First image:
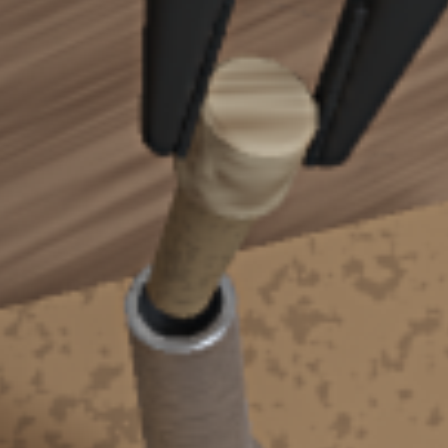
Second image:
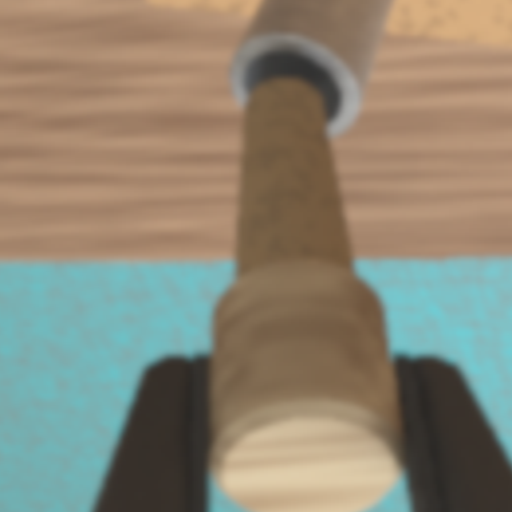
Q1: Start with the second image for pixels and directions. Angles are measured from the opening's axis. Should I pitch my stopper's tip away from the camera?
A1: No.

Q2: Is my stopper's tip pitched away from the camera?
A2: Yes.

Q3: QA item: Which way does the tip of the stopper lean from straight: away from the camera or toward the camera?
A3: The tip leans 6° away from the camera.

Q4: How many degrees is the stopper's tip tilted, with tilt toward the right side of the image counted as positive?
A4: -18°
